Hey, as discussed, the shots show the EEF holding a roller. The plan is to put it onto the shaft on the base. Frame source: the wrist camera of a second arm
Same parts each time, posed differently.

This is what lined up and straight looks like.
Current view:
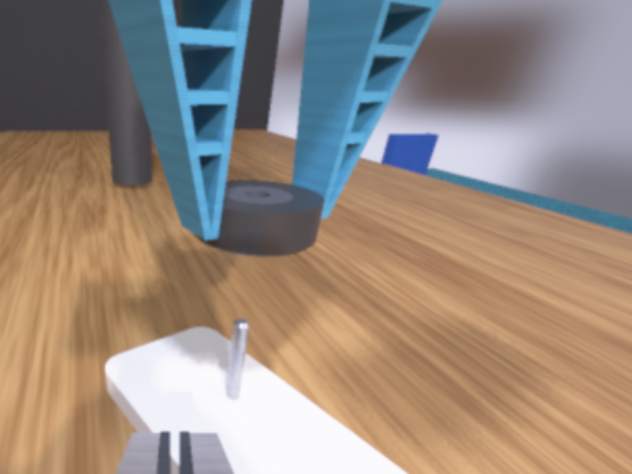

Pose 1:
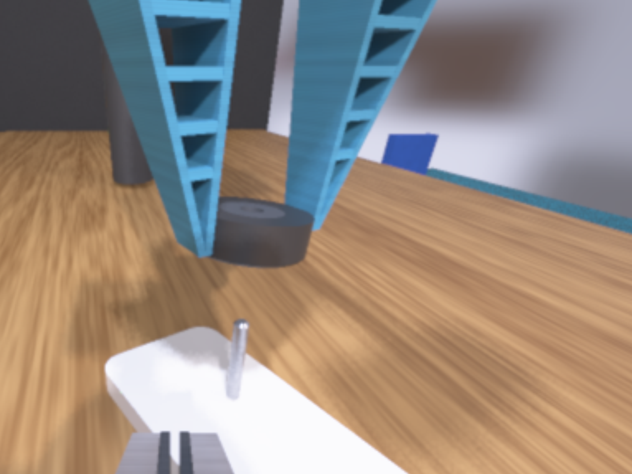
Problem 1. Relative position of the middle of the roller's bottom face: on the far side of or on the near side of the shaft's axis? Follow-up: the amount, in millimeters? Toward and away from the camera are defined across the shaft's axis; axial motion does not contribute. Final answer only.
1.3 mm to the far side

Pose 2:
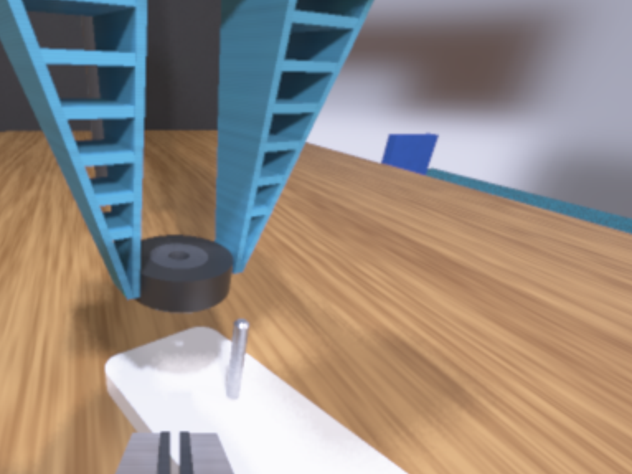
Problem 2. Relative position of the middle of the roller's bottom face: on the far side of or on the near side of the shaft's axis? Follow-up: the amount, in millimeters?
7.1 mm to the far side

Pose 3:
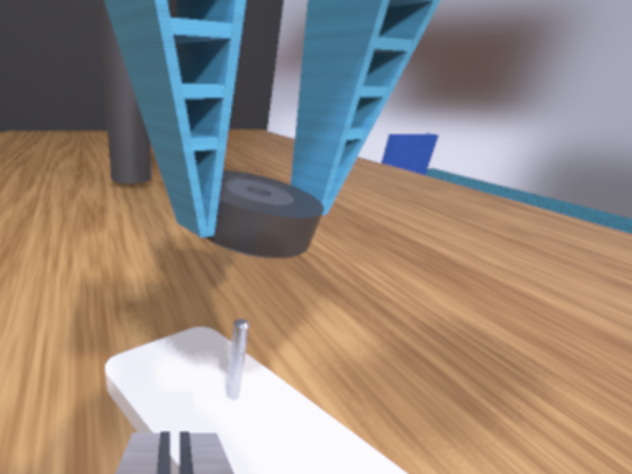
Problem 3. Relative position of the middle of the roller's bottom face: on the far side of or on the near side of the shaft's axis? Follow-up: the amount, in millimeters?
1.5 mm to the near side

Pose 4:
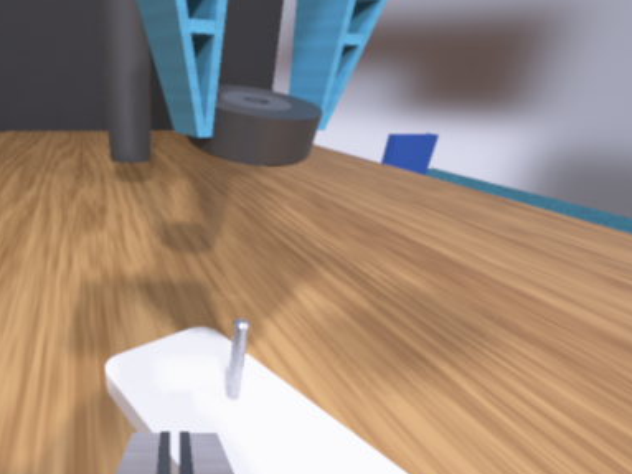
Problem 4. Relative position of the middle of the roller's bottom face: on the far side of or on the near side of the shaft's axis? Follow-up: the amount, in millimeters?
10.5 mm to the far side

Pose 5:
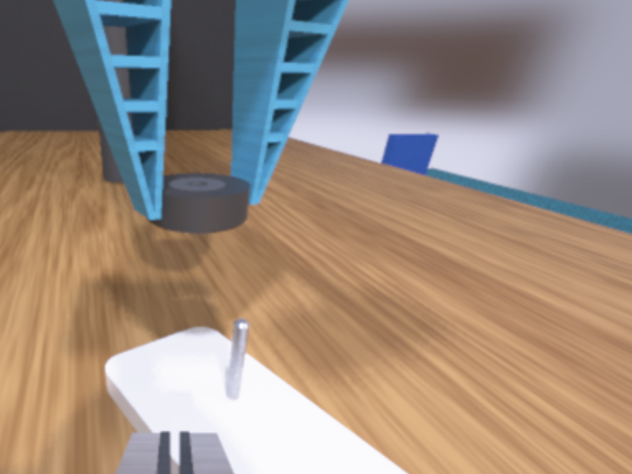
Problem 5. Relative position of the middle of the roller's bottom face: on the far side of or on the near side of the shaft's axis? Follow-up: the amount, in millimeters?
23.0 mm to the far side
